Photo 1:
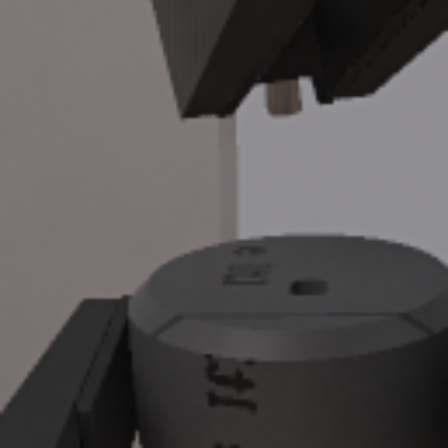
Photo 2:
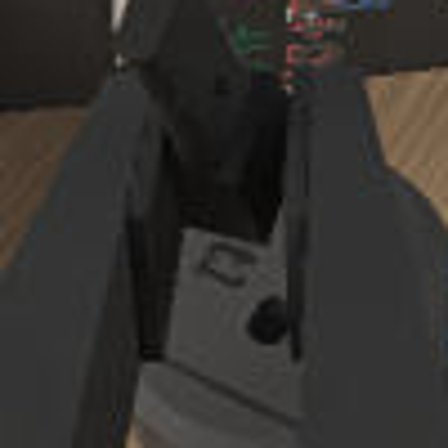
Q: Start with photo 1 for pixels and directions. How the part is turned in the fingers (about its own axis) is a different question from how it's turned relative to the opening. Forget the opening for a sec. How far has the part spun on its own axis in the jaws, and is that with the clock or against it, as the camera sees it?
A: 18.2 degrees with the clock

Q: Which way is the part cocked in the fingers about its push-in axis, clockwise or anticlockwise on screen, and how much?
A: clockwise, 18.2°

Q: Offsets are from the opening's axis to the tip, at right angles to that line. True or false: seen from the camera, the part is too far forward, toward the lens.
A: False

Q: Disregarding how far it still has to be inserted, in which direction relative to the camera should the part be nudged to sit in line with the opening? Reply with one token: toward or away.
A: toward

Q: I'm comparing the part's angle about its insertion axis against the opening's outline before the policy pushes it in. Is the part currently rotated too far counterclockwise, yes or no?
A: Yes.

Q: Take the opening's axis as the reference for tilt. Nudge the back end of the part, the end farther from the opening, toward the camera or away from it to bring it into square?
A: Away from it

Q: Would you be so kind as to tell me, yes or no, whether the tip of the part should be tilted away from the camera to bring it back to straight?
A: No

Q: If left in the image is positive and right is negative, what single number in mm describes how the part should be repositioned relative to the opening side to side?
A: -2.0 mm

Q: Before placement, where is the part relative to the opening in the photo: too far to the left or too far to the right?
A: It's too far to the left.

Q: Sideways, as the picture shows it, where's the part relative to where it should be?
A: Too far left
